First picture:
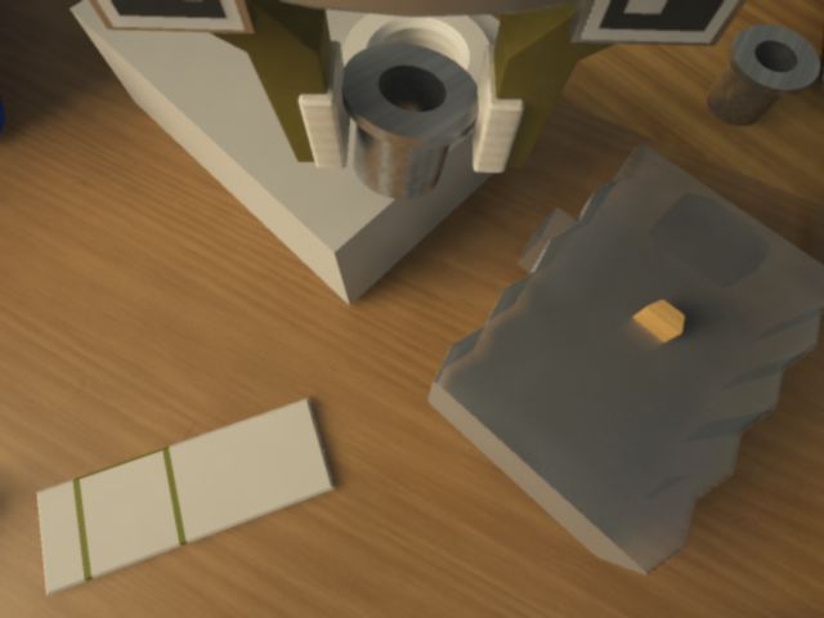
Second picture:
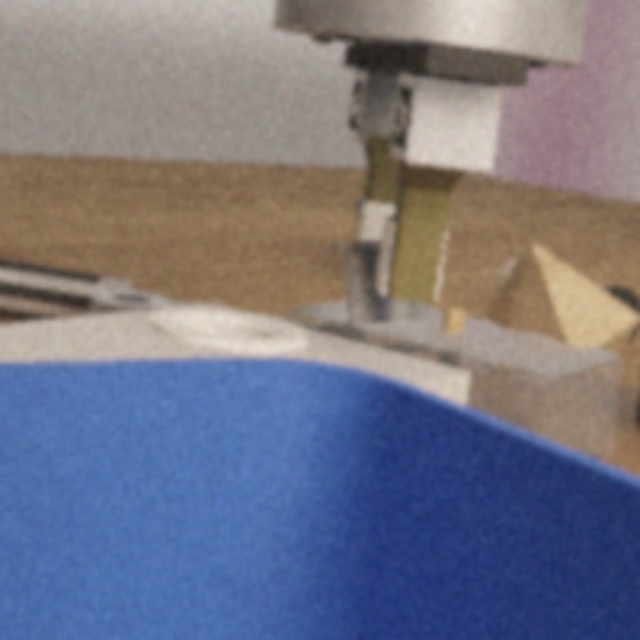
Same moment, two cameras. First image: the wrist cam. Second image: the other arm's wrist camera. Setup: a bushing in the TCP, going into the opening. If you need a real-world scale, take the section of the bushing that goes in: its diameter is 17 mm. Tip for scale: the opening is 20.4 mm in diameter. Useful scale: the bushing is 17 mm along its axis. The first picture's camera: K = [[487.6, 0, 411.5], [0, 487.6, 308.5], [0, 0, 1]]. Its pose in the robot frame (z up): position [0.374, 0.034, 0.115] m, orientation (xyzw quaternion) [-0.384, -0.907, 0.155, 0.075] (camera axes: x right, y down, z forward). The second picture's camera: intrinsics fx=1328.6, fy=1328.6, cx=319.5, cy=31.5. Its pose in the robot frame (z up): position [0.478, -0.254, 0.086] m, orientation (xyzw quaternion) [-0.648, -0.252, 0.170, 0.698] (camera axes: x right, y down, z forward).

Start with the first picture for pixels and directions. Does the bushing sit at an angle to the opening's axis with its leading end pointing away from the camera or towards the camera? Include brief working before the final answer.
Leading end at [397, 165]
10 mm back along its center line: [405, 123]
If it were straight, that would be at [396, 129]
The difference has a component of 7.2 px away from the camera
At about 4.69 px/mm, that's 7.2 / 4.69 = 1.5 mm
Its upper end leans asin(1.5 / 10) = 9° that way, so its leading end points towards the camera
Answer: towards
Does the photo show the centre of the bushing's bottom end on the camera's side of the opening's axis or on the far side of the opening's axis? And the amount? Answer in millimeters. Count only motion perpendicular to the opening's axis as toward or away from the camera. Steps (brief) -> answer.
The first picture: leading end at [397, 165], opening at [417, 55]
The second picture: leading end at [388, 320], opening at [228, 324]
Let g be the gap along the axis, d the offset away from the first picture's camera, and s the offset to the right in the first picture
s ≈ -3.9 mm
In the first picture it looks -18.9 mm out along the axis: 0.74 g + 0.68 d + 0.01 s = -18.9
In the second picture it looks 33.5 mm across the axis (right is positive): -0.99 d - 0.11 s = 33.5
Solving: g = 5.2 mm, d = -33.4 mm
Answer: camera's side, 33.4 mm
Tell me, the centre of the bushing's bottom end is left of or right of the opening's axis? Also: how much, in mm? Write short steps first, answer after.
Leading end at [397, 165], opening at [417, 55]
Gap along the axis ≈ 5.1 mm
Pushed straight in, it lands at [397, 180]
Its miss has a component of 18.0 px left
Scale that way ≈ 4.68 px/mm
Offset = 18.0 / 4.68 = 3.8 mm
Answer: left, 3.8 mm
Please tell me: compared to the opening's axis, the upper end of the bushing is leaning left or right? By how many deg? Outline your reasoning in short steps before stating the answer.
Leading end at [397, 165]
10 mm back along its center line: [405, 123]
If it were straight, that would be at [396, 129]
The difference has a component of 8.7 px right
At about 5.76 px/mm, that's 8.7 / 5.76 = 1.5 mm
Its upper end leans asin(1.5 / 10) = 9° that way, so its leading end points left
Answer: right, 9°
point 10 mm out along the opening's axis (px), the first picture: [418, 14]
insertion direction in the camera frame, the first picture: [-0.02, 0.34, 0.94]
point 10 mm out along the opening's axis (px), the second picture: [234, 277]
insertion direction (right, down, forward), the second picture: [-0.13, 0.99, -0.03]
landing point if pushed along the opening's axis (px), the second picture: [385, 344]
